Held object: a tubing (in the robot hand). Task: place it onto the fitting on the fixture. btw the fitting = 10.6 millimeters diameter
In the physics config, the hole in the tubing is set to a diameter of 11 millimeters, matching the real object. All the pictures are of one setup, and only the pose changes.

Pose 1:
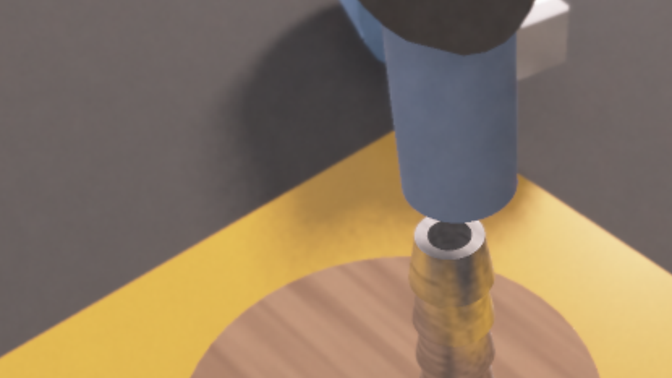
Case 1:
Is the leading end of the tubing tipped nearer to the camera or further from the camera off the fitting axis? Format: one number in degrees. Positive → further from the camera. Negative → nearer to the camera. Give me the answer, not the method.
+2
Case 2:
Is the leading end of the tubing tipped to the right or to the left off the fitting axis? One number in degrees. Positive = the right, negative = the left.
+1
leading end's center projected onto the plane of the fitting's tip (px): (461, 218)

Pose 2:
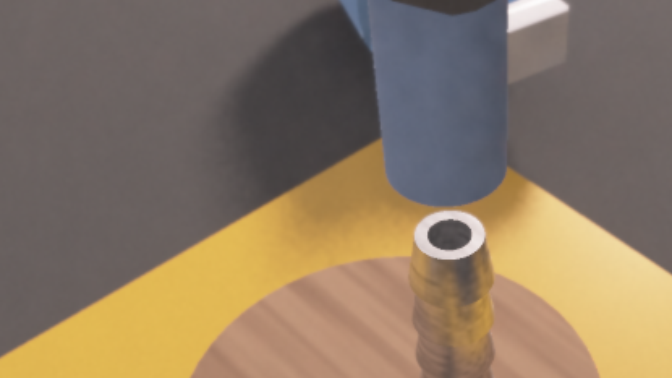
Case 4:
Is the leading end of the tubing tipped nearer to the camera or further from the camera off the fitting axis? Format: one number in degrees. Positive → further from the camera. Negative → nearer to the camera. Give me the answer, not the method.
0
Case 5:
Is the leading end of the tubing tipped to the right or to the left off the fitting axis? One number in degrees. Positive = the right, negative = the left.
0
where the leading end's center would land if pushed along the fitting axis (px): (449, 234)

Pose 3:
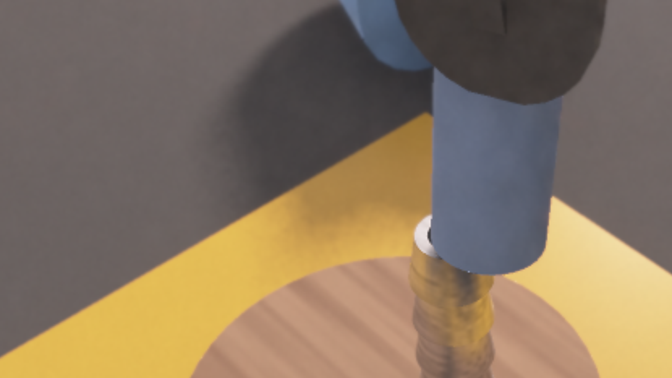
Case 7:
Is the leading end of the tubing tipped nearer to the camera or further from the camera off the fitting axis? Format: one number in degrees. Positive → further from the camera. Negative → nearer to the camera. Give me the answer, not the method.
-6
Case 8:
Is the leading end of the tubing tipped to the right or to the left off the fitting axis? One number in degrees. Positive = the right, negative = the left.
-4
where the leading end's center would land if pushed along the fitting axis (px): (488, 245)

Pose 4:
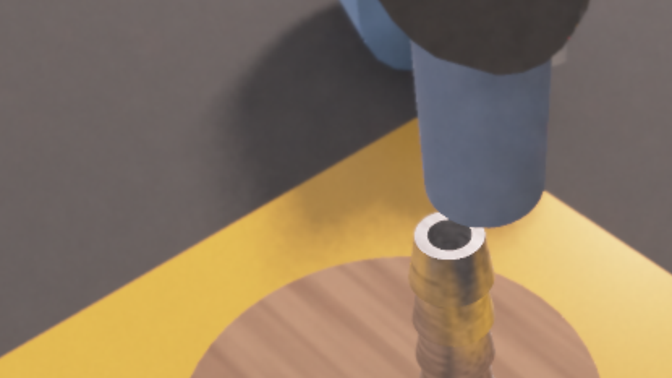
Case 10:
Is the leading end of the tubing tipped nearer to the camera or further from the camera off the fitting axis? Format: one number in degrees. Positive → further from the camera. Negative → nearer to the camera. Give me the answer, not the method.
+9
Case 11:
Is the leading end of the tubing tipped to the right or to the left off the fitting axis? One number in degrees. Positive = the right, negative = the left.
0
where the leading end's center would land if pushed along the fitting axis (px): (485, 237)

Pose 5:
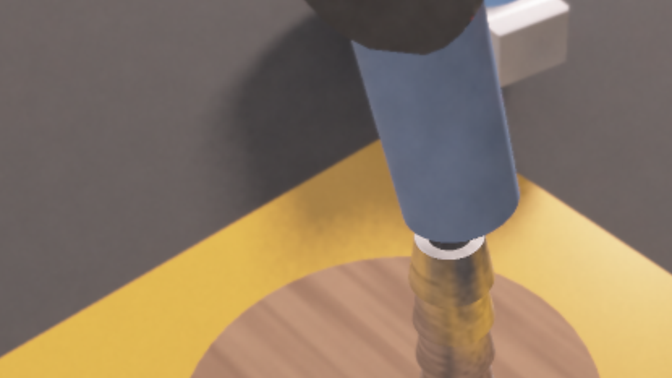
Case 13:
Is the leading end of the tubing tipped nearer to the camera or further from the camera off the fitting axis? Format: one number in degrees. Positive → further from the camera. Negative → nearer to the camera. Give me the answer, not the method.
-3
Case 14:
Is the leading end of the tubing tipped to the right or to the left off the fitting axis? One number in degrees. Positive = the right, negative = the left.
+9
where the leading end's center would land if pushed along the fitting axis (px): (462, 241)

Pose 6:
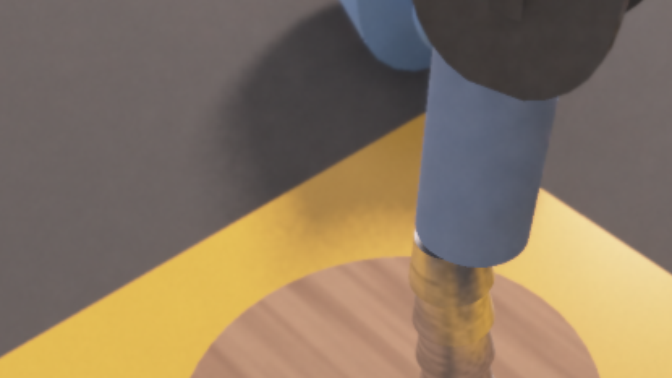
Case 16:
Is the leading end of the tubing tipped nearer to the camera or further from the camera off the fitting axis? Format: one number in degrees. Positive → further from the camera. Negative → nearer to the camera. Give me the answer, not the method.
-1
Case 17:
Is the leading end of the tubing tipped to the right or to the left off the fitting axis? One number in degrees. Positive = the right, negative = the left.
-8
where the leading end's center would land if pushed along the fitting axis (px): (472, 237)
